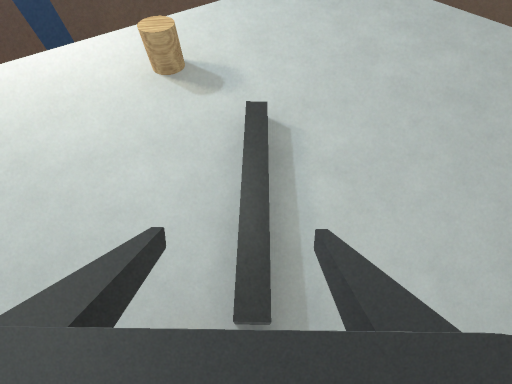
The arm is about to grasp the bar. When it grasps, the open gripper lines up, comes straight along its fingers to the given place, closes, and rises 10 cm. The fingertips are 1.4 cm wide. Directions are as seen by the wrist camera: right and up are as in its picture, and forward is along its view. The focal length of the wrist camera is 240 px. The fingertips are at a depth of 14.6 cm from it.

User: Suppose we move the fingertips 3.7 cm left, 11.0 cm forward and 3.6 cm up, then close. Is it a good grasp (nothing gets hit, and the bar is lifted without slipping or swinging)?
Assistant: No.

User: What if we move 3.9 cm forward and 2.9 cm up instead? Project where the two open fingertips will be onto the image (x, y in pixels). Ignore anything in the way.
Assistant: (184, 189) and (302, 190)
